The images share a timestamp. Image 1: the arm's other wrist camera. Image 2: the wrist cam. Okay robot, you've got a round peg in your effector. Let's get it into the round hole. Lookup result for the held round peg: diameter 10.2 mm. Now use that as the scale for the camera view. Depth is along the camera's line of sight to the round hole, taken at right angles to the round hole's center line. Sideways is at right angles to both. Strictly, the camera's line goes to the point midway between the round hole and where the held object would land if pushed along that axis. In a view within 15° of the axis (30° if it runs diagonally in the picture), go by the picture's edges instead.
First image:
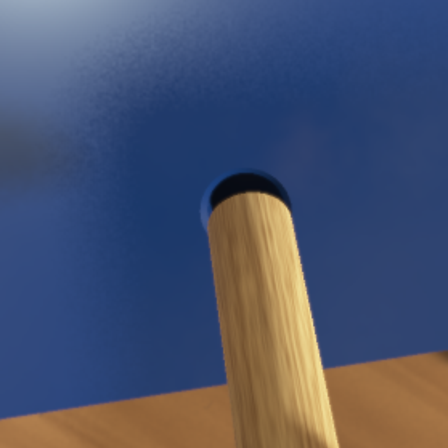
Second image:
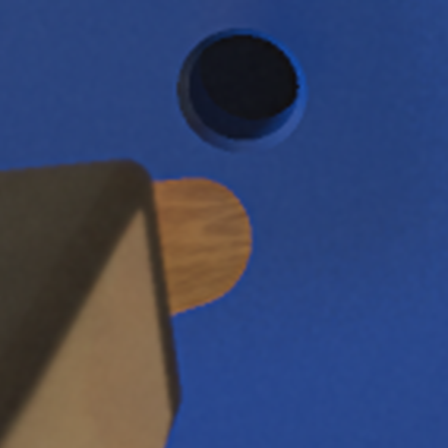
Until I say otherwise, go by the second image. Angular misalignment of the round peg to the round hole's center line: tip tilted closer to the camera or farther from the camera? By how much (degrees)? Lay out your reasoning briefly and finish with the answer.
Tip at (192, 240)
10 mm back along its center line: (149, 250)
If it were straight, that would be at (166, 298)
The difference has a component of 31.9 px closer to the camera
At about 12.23 px/mm, that's 31.9 / 12.23 = 2.6 mm
Its tail end leans asin(2.6 / 10) = 15° that way, so its tip points farther from the camera
Final answer: 15° farther
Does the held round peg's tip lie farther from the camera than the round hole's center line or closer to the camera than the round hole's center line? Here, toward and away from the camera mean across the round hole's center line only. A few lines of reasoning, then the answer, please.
The second image: tip at (192, 240), round hole at (242, 91)
The first image: tip at (249, 225), round hole at (246, 211)
Let g be the gap along the axis, d the offset away from the second image's camera, and s the offset to the right in the second image
s ≈ 1.7 mm
In the second image it looks 12.6 mm out along the axis: 0.37 g + 0.93 d - 0.01 s = 12.6
In the first image it looks 1.6 mm out along the axis: 0.31 g - 0.87 d - 0.39 s = 1.6
Solving: g = 21.4 mm, d = 5.0 mm
Final answer: Farther
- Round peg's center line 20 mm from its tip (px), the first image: (269, 342)
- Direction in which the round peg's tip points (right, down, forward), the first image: [-0.16, -0.68, 0.72]
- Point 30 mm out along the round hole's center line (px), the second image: (176, 225)
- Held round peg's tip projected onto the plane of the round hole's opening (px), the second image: (236, 143)
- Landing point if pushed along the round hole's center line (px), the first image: (252, 175)
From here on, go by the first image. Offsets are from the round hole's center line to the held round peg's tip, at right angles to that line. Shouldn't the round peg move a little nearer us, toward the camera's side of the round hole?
No
